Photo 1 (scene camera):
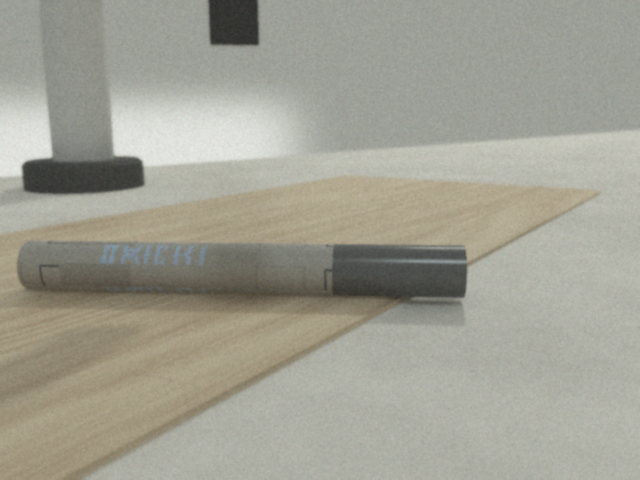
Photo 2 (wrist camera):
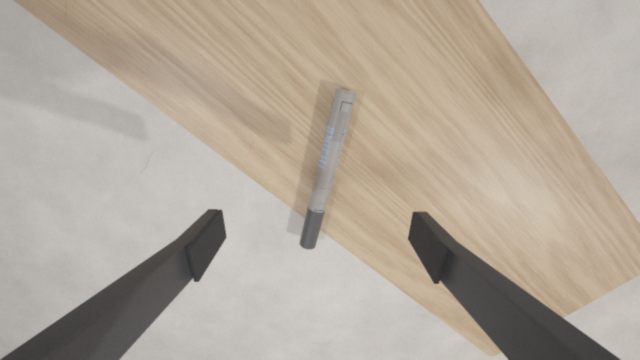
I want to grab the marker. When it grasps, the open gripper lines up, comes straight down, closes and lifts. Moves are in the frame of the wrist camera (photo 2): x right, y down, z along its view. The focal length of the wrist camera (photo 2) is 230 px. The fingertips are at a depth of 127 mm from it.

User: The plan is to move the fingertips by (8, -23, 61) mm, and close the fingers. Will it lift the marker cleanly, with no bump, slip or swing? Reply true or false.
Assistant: false
